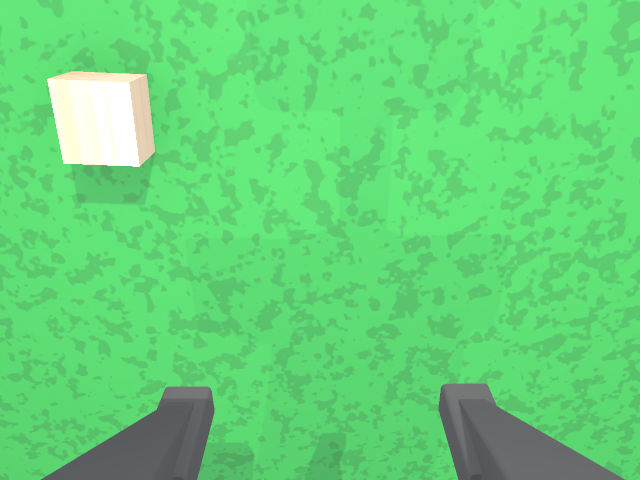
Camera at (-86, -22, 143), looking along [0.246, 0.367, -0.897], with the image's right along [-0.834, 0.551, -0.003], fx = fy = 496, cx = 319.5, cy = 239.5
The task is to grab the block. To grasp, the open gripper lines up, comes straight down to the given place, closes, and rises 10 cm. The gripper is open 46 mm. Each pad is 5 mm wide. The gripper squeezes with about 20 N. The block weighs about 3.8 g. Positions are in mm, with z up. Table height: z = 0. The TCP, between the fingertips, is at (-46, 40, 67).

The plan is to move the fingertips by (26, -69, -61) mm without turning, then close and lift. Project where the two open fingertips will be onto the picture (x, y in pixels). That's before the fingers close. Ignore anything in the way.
(24, 121) and (190, 118)

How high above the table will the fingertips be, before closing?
6 mm

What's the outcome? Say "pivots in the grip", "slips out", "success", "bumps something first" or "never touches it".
success

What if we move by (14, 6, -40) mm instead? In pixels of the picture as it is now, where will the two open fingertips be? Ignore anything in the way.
(215, 329) and (375, 328)

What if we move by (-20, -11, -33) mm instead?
(276, 240) and (463, 237)
